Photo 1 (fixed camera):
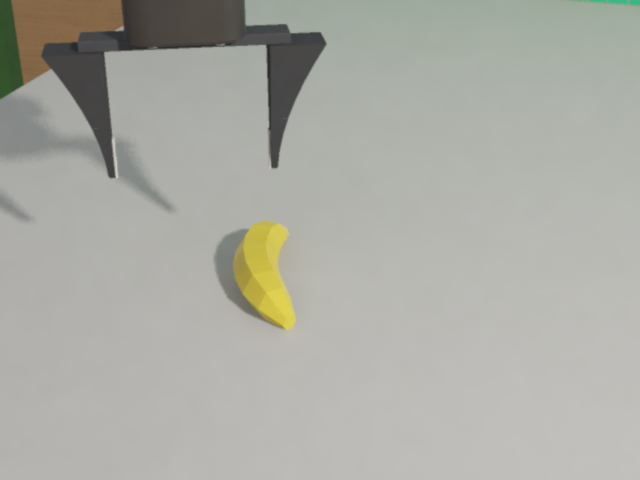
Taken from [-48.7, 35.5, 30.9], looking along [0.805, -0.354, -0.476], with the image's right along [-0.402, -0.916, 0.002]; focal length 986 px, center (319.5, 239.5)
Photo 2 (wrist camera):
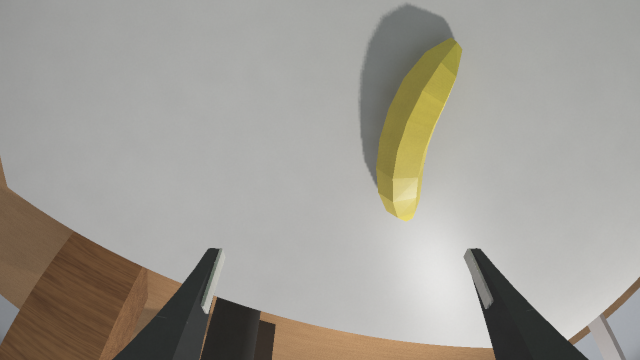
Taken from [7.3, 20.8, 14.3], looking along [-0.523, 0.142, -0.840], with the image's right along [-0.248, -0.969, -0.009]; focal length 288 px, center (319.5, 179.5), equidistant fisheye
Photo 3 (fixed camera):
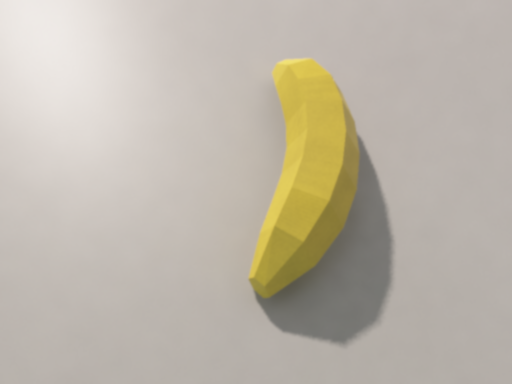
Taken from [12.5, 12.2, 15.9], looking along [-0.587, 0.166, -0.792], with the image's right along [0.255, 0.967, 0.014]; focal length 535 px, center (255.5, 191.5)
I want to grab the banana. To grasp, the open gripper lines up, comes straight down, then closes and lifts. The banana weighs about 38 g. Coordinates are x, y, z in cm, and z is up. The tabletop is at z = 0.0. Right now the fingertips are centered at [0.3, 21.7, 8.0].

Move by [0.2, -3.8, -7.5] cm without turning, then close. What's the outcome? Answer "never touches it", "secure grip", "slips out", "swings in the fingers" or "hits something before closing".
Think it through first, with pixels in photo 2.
Open fingertips: [329, 130] and [474, 137]
Their height above the table: 0.5 cm
Way in: clear.
The fingers overlap it by 1.9 cm from their tips.
Width at the pads: 2.7 cm
Once gripped, the pads press on it about 5° from head-on.
Weight: about 38 g
Center of mass: [411, 142], 0.6 cm horizontally from the middle of where it's gripped
The pads can hold that.
Answer: secure grip

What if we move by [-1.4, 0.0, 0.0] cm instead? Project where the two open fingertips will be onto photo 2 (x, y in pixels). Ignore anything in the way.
[241, 278] and [461, 275]

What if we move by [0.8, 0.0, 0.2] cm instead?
[211, 241] and [469, 242]

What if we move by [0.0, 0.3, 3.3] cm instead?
[189, 337] and [489, 333]
